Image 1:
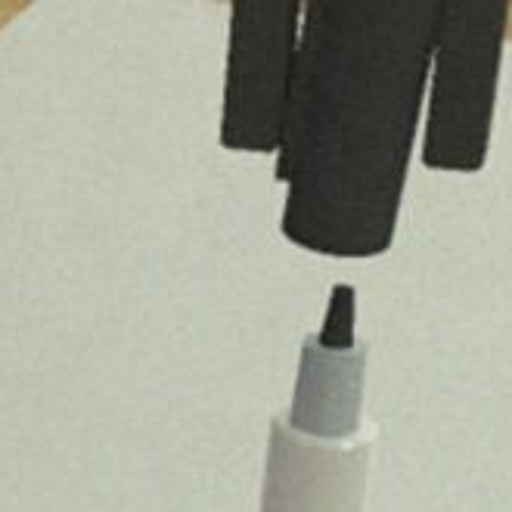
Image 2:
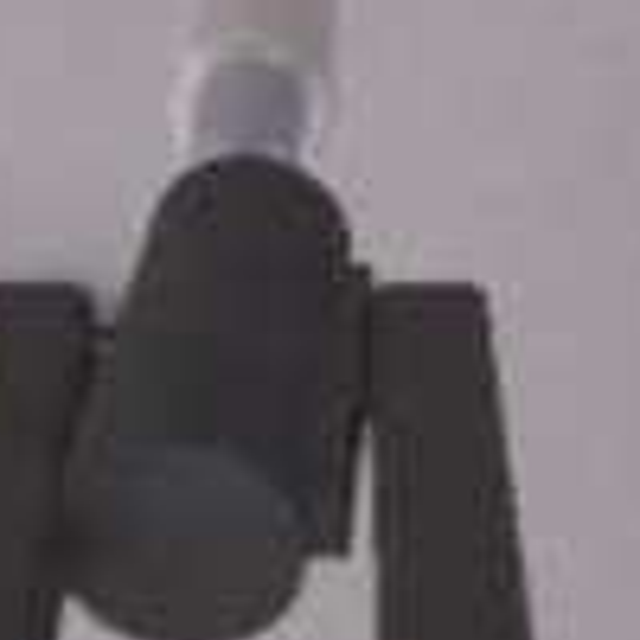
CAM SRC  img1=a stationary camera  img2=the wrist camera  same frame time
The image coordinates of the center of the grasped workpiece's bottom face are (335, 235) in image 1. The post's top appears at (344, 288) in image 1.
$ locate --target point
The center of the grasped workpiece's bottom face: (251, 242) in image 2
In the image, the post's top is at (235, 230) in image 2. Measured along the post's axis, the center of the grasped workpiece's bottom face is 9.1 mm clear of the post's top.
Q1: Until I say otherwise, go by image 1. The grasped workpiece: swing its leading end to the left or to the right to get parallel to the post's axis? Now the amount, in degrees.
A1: Right, 3.5 degrees
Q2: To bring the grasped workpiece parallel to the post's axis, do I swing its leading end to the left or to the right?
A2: Right
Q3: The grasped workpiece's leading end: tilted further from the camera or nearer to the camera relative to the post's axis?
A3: Further
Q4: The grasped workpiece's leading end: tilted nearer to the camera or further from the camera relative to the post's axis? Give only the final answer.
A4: Further
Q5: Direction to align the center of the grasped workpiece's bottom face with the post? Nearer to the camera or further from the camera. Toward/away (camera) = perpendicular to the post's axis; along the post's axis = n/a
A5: Further
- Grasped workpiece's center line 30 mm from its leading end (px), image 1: (379, 24)
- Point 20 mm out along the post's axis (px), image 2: (218, 372)
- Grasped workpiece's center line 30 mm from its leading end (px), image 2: (194, 479)
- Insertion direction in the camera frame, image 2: [0.02, -0.48, 0.88]
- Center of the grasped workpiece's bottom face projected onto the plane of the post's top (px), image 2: (257, 183)
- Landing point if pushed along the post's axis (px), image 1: (326, 297)
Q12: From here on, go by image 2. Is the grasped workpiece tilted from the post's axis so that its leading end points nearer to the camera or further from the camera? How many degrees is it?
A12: Further, 1.2 degrees
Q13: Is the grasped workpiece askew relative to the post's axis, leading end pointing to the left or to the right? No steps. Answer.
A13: Right
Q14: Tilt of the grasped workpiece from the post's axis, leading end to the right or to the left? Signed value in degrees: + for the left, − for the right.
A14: -3.8
